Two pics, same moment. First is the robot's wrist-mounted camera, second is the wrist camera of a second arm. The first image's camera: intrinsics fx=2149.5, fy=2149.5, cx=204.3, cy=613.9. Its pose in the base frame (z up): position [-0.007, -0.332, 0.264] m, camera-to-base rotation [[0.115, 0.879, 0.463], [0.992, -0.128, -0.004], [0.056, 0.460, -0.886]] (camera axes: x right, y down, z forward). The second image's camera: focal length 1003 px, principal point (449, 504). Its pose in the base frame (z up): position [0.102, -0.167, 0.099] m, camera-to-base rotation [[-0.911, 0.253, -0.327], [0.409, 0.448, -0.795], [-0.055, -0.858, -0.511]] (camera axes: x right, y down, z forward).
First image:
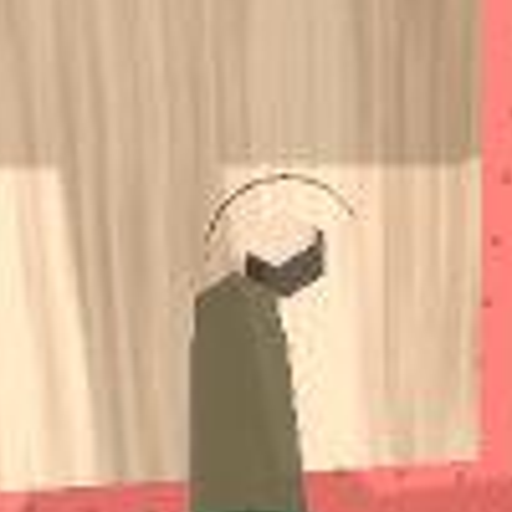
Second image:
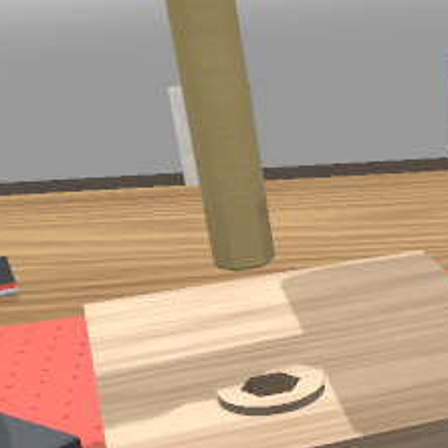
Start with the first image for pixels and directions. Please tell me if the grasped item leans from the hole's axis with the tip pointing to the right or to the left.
Right
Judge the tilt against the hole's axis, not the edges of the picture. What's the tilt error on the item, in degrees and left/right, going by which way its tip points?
3° right
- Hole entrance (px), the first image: (284, 255)
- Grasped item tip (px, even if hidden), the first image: (237, 314)
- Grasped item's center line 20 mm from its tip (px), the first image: (241, 386)
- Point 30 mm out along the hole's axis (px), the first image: (311, 350)
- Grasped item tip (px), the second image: (245, 264)
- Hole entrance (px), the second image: (270, 384)
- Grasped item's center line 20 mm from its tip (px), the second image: (223, 132)
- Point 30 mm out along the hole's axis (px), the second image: (241, 199)
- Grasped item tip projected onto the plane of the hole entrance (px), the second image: (262, 369)
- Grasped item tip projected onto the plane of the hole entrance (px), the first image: (225, 259)
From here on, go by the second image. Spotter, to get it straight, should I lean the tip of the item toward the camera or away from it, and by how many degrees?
Away from the camera, 3°
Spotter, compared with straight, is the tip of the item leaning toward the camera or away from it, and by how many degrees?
Toward the camera, 3°
